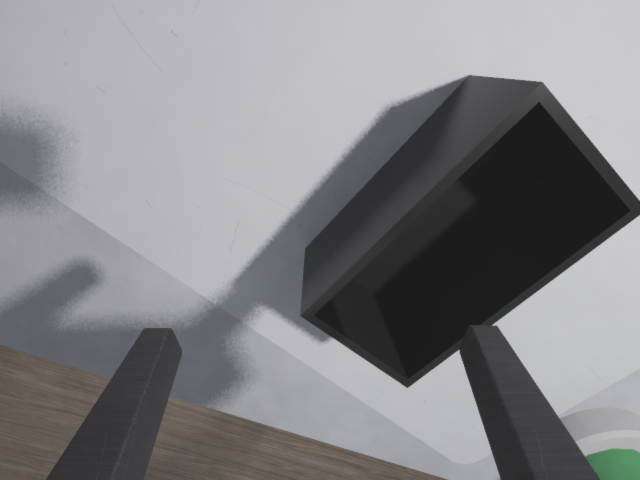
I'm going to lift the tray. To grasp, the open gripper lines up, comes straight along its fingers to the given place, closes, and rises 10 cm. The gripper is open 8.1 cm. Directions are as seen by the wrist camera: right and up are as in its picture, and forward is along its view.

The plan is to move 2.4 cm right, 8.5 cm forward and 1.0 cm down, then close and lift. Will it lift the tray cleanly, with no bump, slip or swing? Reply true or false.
false

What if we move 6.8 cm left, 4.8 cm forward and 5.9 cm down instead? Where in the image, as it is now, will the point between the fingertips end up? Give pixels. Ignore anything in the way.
(156, 449)

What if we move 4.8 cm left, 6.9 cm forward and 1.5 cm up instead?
(219, 266)
